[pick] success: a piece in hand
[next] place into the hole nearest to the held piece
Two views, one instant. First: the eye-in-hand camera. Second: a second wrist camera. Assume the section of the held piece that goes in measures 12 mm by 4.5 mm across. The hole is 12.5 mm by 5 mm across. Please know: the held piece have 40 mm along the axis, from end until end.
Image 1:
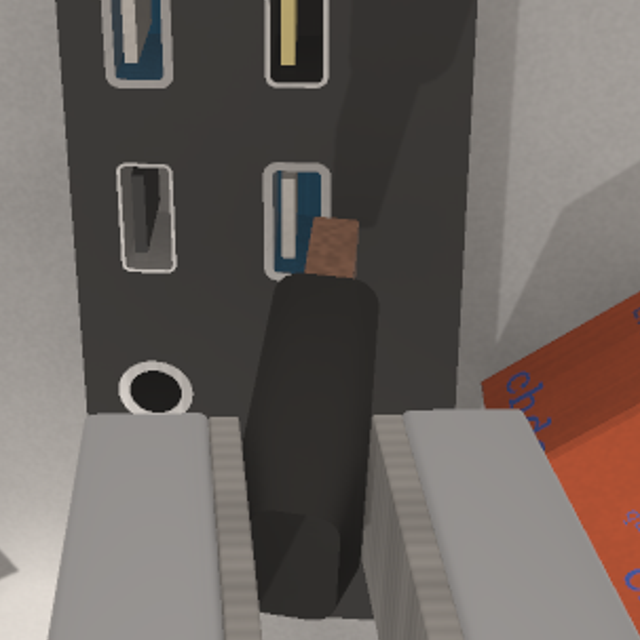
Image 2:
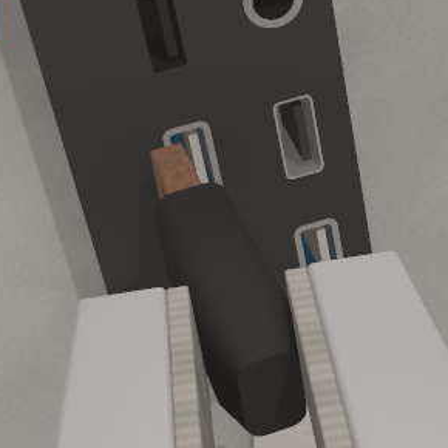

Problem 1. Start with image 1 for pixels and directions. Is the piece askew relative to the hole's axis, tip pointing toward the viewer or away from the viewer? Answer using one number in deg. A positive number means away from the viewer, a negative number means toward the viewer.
0
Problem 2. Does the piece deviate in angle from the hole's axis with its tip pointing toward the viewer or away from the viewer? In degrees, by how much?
0°
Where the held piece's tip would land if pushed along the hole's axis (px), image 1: [333, 240]
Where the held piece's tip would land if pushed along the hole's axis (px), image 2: [166, 162]
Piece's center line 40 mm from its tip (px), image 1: [293, 561]
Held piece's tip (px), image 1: [333, 268]
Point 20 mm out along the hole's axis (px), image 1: [291, 338]
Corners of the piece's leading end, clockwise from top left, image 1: [313, 214], [359, 219], [352, 319], [309, 314]
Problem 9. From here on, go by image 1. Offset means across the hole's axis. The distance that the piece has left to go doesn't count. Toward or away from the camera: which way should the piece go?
Toward the camera
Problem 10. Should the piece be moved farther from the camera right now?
No
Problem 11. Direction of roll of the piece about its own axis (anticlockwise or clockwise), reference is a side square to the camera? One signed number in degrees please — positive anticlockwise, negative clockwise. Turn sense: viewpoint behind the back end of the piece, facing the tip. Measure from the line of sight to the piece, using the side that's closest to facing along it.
4
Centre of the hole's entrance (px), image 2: [194, 166]
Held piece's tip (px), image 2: [172, 181]
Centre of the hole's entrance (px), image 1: [296, 223]
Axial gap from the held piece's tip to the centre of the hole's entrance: 5 mm
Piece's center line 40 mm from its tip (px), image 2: [271, 391]
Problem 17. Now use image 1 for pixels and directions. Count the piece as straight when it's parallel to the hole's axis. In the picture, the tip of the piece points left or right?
right
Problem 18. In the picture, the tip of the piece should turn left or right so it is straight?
left
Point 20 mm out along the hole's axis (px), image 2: [225, 251]
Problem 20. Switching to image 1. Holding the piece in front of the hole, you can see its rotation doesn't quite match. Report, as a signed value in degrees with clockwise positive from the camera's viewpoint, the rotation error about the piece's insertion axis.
+2 degrees
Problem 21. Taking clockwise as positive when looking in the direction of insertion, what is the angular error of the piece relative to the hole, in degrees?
2°
